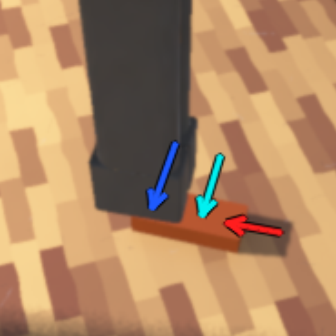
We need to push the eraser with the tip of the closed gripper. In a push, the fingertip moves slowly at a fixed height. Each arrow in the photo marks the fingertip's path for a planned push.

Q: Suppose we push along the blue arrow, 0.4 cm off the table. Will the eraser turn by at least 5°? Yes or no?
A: Yes
